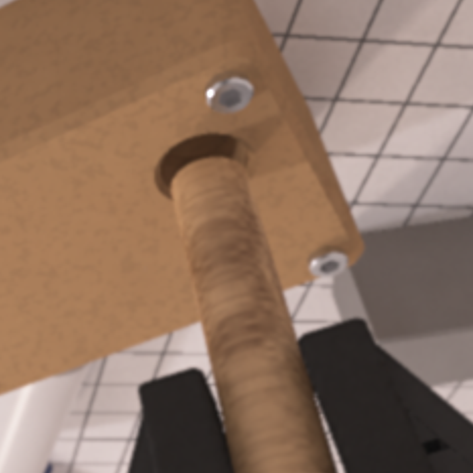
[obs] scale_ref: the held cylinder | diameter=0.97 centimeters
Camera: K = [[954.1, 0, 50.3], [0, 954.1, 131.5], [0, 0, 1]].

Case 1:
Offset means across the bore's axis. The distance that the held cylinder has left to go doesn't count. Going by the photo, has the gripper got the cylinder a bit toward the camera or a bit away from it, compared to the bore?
A bit toward the camera, 0.6 mm.
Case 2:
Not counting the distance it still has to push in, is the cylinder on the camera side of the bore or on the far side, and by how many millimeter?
On the camera side, 0.6 mm.
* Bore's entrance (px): [205, 170]
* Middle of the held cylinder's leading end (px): [209, 183]
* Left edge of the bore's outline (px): [162, 181]
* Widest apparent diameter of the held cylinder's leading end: 78 px
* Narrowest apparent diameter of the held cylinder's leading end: 50 px
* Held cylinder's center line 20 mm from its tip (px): [244, 317]
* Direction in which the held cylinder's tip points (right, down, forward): [-0.08, -0.70, 0.71]
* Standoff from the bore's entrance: 2.9 mm
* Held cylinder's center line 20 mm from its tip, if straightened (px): [244, 316]
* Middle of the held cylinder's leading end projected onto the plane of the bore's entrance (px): [204, 167]
